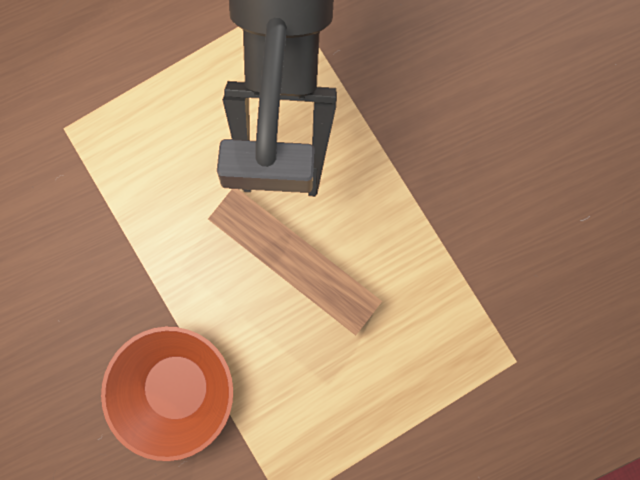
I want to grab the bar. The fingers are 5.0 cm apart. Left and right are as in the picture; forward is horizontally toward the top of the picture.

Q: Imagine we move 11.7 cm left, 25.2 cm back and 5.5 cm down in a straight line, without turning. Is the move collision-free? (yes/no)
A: no
